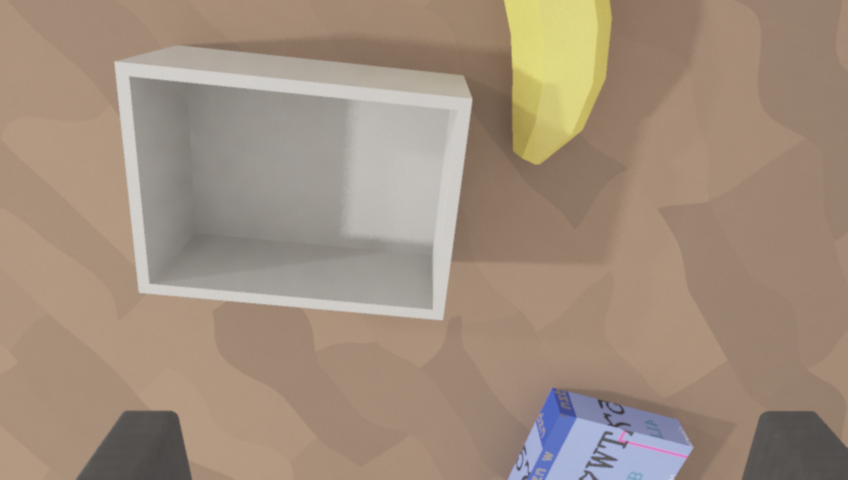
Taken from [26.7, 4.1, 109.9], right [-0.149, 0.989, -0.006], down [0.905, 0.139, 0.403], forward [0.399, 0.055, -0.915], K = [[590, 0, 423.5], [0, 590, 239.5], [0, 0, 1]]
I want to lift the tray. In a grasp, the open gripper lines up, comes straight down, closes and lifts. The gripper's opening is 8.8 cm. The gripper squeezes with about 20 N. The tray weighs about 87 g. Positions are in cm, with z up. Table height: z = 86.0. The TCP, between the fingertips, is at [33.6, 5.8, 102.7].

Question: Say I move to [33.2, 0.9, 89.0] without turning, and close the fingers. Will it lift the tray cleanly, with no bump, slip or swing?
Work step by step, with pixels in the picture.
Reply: Open fingertips: [194, 157] and [435, 156]
Their height above the table: 3.0 cm
Way in: a finger hits the tray at [458, 202].
Answer: No

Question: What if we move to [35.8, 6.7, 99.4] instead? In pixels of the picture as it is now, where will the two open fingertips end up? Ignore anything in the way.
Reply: [287, 430] and [675, 430]

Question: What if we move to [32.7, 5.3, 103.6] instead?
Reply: [132, 456] and [768, 457]

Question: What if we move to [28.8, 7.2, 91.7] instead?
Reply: [373, 72] and [668, 71]

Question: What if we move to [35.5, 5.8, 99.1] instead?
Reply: [249, 406] and [635, 407]

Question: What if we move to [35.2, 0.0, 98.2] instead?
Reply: [14, 341] and [387, 341]
